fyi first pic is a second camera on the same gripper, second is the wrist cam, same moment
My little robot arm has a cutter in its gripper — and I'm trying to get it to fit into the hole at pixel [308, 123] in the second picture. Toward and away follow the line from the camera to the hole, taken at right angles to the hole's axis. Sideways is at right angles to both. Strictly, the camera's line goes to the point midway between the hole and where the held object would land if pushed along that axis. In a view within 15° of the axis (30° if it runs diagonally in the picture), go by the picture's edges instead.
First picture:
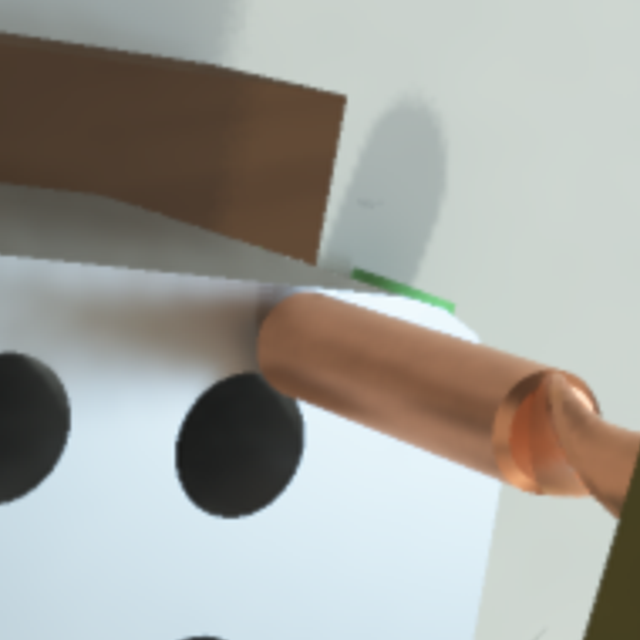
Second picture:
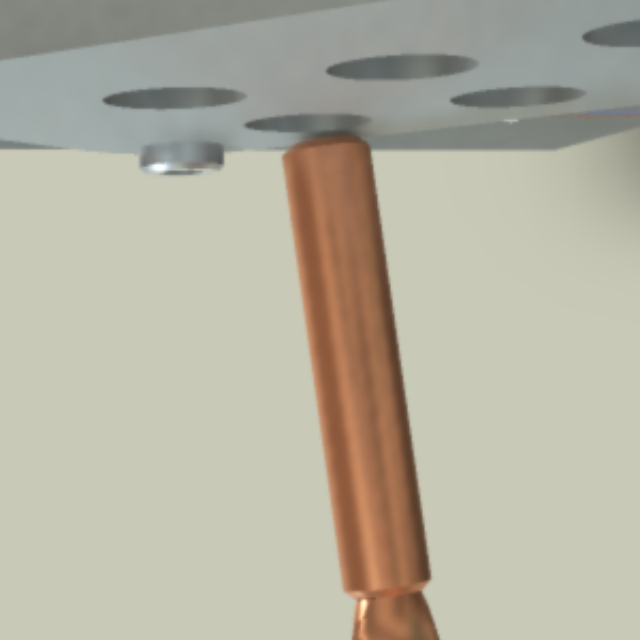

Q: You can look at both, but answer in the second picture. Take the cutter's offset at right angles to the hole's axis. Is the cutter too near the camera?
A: No
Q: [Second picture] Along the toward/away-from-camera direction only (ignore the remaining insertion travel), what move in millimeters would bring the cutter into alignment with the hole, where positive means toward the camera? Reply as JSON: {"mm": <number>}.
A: {"mm": 6.4}
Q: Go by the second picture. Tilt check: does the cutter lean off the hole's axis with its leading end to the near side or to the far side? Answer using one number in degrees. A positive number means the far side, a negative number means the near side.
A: 1
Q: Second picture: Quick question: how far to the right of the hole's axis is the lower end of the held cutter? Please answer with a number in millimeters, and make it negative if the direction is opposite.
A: 1.0
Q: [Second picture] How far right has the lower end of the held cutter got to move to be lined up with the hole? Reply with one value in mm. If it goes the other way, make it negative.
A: -1.0
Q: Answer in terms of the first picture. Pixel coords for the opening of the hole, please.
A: (240, 445)
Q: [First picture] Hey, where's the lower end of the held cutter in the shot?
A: (301, 343)
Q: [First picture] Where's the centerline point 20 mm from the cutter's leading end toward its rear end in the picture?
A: (456, 399)
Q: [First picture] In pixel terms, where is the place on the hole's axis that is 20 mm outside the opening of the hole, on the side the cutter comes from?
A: (419, 527)
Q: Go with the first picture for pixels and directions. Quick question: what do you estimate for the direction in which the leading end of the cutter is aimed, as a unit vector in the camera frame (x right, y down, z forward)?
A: [-0.52, 0.05, 0.85]
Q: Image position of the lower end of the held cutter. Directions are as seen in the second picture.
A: (324, 142)
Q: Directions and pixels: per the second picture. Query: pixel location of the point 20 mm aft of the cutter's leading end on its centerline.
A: (366, 437)
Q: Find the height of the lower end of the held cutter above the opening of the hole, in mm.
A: 0.5
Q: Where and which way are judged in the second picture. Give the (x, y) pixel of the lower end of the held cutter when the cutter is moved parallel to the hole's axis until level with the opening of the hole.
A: (324, 135)
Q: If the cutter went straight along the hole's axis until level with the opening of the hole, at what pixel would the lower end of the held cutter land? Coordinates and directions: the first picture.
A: (297, 341)
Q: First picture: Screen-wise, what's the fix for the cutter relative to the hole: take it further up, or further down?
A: Take it further down on the screen.
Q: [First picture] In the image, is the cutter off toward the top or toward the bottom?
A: Top
